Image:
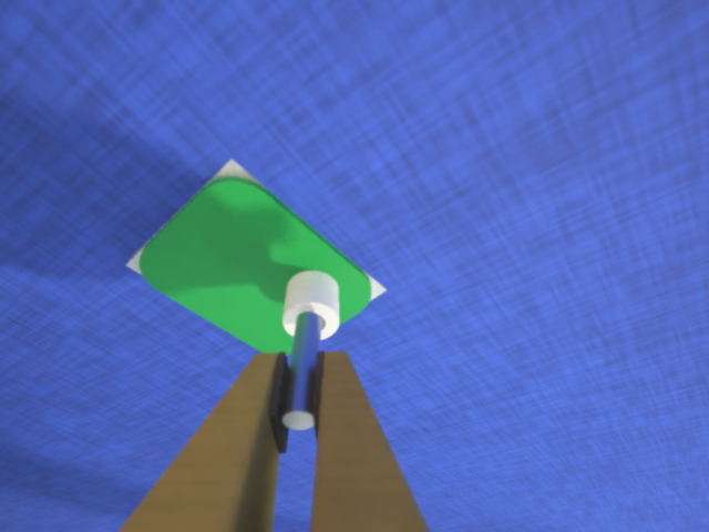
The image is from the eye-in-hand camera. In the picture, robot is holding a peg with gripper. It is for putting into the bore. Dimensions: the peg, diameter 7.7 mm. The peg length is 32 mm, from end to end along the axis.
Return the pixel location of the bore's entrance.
(310, 323)
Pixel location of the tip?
(308, 320)
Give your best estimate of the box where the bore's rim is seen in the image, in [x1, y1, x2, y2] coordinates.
[295, 312, 326, 333]
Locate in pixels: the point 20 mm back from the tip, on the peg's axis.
(303, 376)
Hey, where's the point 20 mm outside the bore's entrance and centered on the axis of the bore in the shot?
(307, 378)
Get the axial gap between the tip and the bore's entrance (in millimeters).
3.3
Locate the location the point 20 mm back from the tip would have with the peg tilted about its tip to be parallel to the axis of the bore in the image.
(305, 378)
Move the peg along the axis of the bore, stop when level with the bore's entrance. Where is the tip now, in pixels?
(309, 312)
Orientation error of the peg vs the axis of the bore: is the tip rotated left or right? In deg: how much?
1° right
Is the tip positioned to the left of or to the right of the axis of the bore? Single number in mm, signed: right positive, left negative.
-0.6
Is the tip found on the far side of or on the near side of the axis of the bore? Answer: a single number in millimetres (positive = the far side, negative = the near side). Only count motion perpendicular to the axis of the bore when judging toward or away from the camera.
-4.7
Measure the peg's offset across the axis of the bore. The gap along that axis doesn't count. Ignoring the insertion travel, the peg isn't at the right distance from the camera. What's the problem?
It's too close to the camera.
